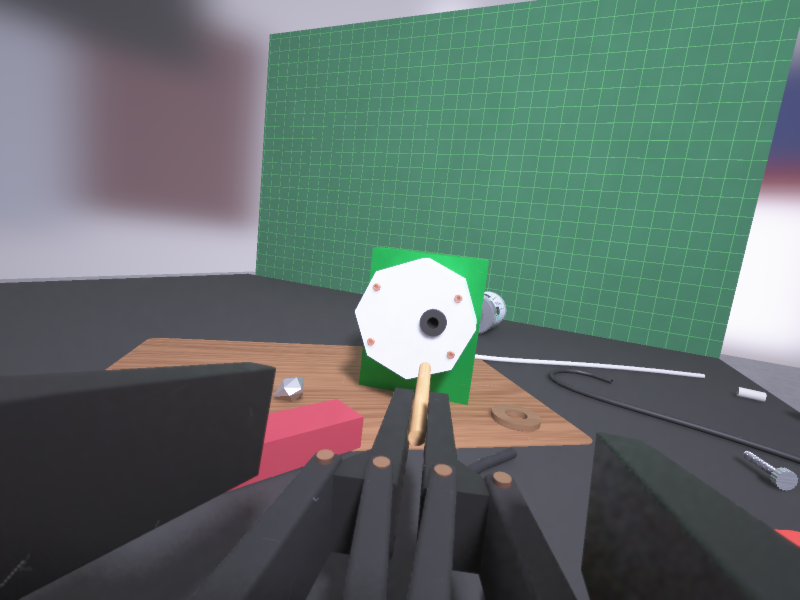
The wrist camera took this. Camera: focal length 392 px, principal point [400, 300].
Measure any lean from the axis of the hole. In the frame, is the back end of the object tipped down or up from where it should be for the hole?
down

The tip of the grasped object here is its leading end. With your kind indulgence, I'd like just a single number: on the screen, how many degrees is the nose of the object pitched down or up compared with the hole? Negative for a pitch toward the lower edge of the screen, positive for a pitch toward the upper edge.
+4°

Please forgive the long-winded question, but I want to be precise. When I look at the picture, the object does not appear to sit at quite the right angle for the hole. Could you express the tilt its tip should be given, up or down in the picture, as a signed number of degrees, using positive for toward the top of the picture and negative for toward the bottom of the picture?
-4°

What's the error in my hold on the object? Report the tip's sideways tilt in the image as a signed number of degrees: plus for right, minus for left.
-6°

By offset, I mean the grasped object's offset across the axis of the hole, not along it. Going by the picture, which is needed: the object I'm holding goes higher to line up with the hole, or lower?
higher

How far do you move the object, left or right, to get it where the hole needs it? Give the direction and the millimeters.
1.5 mm left

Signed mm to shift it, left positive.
1.5 mm
